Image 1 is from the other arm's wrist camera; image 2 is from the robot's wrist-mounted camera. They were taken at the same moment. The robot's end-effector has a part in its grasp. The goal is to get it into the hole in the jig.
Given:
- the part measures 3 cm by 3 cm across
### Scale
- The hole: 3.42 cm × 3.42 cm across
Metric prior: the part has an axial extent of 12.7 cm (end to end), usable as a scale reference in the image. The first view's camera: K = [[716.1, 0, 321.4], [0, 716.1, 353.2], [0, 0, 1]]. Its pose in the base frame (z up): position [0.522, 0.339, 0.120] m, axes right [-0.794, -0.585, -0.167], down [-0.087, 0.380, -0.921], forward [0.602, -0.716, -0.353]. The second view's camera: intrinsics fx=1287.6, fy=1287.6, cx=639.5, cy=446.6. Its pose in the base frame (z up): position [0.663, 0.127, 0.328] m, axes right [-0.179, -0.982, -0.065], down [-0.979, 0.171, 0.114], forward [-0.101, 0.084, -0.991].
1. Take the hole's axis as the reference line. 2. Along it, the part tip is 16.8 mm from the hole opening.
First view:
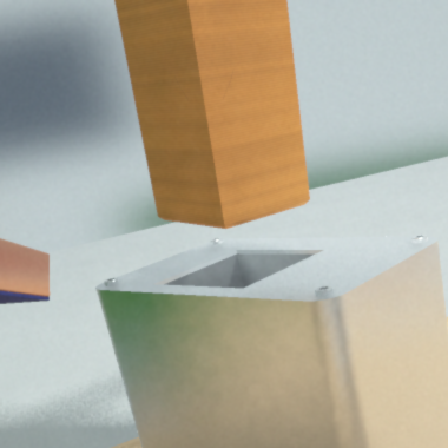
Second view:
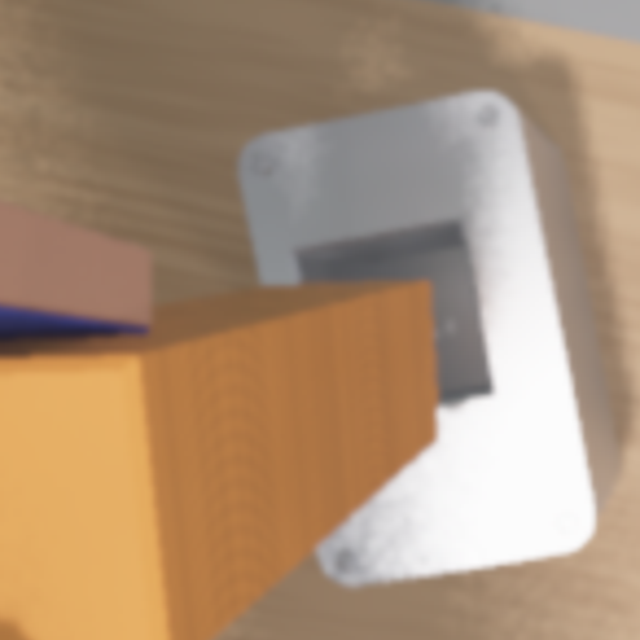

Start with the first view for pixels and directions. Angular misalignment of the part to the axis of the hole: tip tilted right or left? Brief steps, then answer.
Tip at (234, 212)
50 mm back along its center line: (202, 13)
If it were straight, that would be at (192, 15)
The difference has a component of 10.4 px right
At about 4.01 px/mm, that's 10.4 / 4.01 = 2.6 mm
Its tail end leans asin(2.6 / 50) = 3° that way, so its tip points left
So: left

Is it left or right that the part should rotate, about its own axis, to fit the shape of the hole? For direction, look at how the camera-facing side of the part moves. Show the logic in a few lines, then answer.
Across its tip, its midline runs from (193, 224) to (271, 201)
Matched to the hole, that would run from (198, 224) to (266, 201)
So it's rolled about 9° left
So: right

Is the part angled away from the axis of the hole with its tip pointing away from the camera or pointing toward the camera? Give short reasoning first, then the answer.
If it were straight, the part would be seen about 82° from end-on
It's seen about 79° from end-on
Its tail end leans 82 - 79 = 3° toward the camera, so its tip points away from the camera
So: away

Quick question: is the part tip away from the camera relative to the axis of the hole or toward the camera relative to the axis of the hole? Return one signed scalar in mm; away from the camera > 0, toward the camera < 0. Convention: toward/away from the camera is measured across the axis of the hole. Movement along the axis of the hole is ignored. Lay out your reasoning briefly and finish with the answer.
The first view: tip at (234, 212), hole at (239, 266)
The second view: tip at (358, 362), hole at (393, 323)
Let g be the gap along the axis, d the offset away from the first view's camera, and s the offset to the right in the first view
s ≈ 1.8 mm
In the first view it looks 14.9 mm out along the axis: 0.98 g + 0.22 d = 14.9
In the second view it looks 6.6 mm across the axis (down is positive): -0.78 d + 0.63 s = 6.6
Solving: g = 16.8 mm, d = -7.0 mm
So: -7.0

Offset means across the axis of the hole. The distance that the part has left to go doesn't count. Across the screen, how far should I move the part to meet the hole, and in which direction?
1.8 mm to the left

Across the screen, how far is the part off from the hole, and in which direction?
1.8 mm to the right
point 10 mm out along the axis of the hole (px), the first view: (232, 233)
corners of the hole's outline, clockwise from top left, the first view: (157, 283), (236, 250), (319, 250), (243, 287)
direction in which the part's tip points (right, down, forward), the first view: [0.11, 0.91, 0.39]
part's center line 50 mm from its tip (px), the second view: (269, 401)
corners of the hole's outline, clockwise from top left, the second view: (293, 254), (459, 222), (492, 392), (328, 422)
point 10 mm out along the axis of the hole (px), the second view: (380, 324)
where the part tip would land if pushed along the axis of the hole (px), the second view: (381, 357)
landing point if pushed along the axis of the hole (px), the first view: (246, 271)

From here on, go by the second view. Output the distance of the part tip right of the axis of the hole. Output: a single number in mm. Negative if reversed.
-2.5

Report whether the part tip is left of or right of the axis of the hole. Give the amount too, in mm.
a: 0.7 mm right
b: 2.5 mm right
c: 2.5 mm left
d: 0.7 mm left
c
